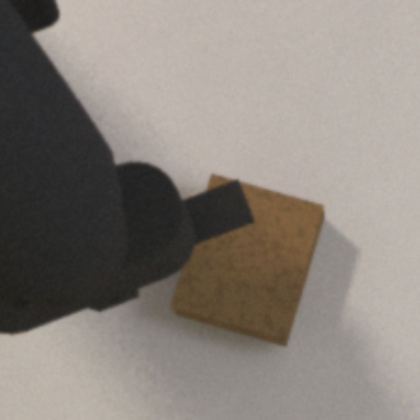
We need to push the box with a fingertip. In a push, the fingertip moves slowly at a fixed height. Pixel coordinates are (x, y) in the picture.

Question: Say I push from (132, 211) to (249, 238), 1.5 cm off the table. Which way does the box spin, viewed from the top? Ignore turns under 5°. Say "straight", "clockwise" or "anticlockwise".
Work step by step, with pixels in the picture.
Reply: In the picture, it goes mostly right.
The center of mass is at (249, 261).
The push's line passes above the center of mass.
Pushing right, above the center of mass, turns it clockwise.
Answer: clockwise
